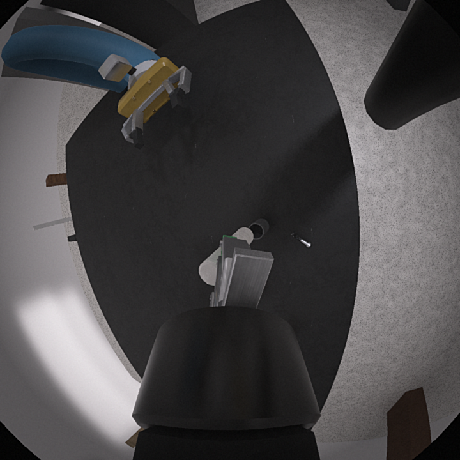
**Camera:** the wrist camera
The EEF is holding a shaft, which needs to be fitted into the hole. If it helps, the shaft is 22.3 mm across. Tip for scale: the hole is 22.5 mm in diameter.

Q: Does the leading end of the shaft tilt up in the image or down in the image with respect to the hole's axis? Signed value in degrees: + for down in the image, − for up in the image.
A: -2
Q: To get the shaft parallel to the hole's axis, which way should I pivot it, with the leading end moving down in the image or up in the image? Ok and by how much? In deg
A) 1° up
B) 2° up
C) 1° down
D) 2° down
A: D
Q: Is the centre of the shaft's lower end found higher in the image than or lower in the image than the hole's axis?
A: Higher
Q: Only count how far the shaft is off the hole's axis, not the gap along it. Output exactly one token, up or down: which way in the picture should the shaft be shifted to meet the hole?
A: down
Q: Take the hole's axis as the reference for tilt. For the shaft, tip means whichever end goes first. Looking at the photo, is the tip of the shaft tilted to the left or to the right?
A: To the left.
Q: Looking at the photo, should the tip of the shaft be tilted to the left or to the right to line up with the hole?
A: To the right.
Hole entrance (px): [255, 231]
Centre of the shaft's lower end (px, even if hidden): [245, 235]
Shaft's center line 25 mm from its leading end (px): [239, 242]
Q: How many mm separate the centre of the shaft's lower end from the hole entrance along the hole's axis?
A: Unclear at this size: about 41 to 70 mm. A closer look would settle it.
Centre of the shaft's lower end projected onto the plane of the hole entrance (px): [256, 227]
